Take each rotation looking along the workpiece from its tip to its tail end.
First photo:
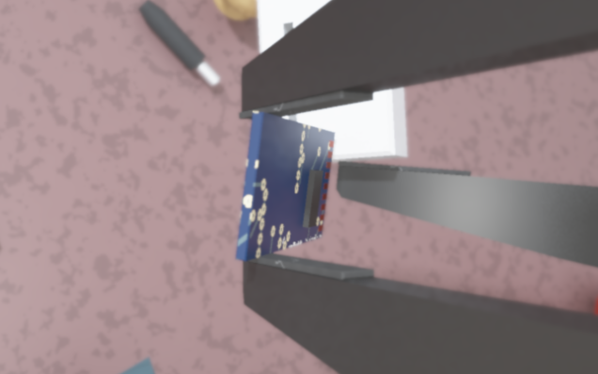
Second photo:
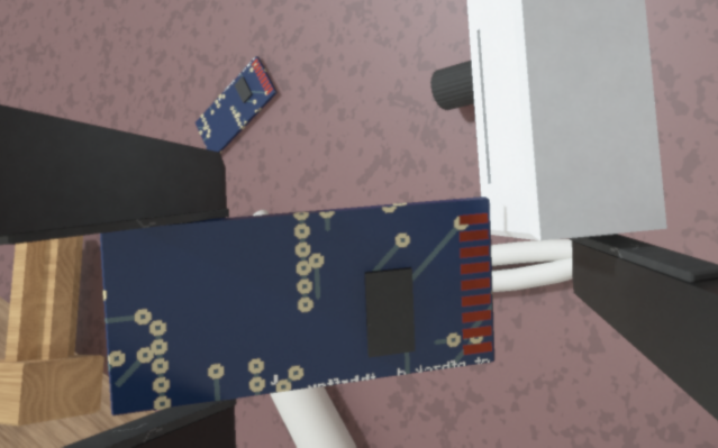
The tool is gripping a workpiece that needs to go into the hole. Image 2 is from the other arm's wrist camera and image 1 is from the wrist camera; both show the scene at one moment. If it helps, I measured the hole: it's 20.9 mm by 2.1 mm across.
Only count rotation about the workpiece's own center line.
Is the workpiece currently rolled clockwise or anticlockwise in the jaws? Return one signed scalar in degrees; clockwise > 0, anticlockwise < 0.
-8
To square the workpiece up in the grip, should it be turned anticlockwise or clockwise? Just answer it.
Clockwise
